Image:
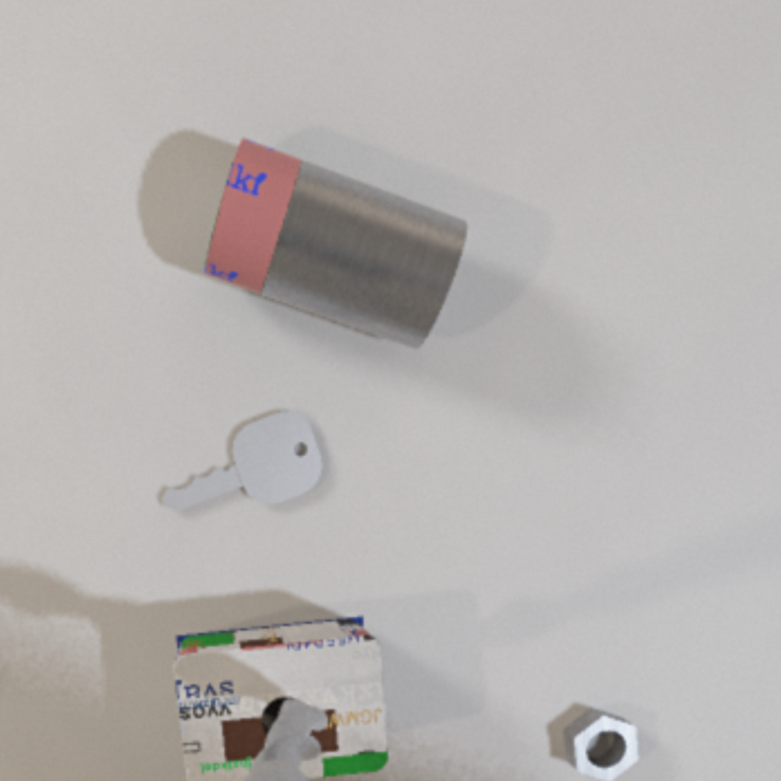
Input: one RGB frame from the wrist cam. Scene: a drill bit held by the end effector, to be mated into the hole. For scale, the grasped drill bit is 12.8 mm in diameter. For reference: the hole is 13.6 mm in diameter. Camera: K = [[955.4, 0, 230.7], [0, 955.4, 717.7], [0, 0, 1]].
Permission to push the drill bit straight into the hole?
No. Swing the drill bit's rear end 9° to the right, pivoting on its leading end. Move the drill bit 4 mm to the left and 5 mm toward the bottom of the picture. Then guide it straight in.
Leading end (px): (304, 714)
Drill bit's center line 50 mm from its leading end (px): (287, 760)
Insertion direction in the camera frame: [-0.01, -0.22, 0.97]
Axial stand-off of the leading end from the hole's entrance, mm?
Can't tell exactly from nearly end-on: probably 0 to 22 mm. A look from the side would settle it.
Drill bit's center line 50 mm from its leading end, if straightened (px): (324, 765)
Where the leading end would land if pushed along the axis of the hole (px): (300, 704)
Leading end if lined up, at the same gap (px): (288, 731)
